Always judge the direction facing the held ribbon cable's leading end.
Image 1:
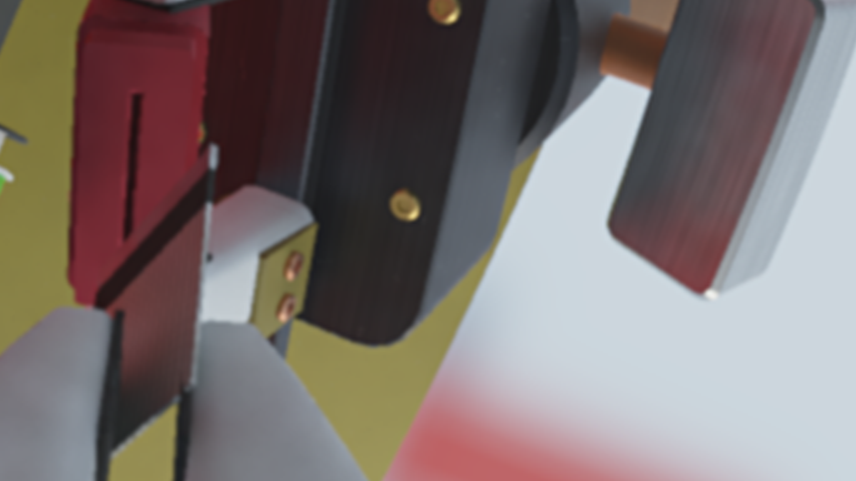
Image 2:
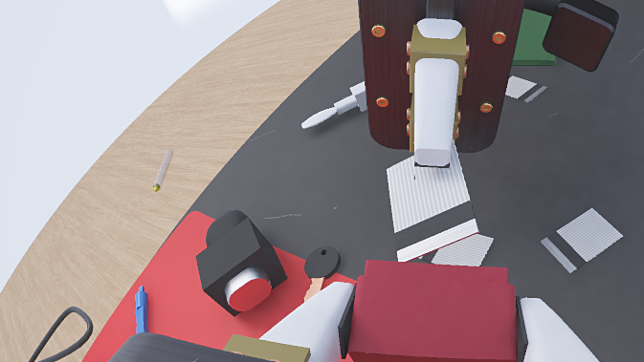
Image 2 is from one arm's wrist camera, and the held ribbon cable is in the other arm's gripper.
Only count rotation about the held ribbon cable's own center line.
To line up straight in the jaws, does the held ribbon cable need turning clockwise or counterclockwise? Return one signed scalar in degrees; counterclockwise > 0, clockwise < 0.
-30

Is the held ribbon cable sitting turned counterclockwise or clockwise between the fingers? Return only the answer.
counterclockwise
